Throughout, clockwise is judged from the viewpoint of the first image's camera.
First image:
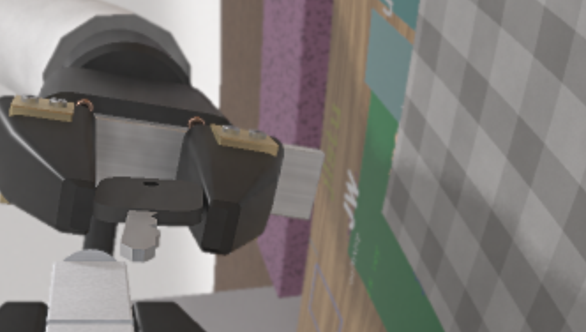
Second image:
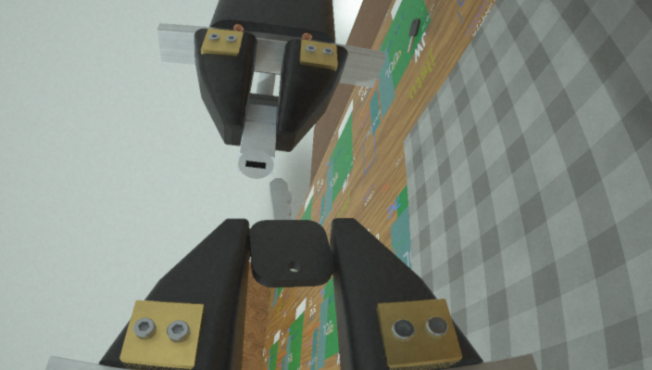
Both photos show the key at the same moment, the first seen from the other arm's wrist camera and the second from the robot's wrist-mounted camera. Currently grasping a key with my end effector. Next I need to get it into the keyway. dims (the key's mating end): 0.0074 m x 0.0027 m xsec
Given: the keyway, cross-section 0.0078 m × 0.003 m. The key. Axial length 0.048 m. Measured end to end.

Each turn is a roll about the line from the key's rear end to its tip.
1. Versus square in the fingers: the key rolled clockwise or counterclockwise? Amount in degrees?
7.2 degrees counterclockwise
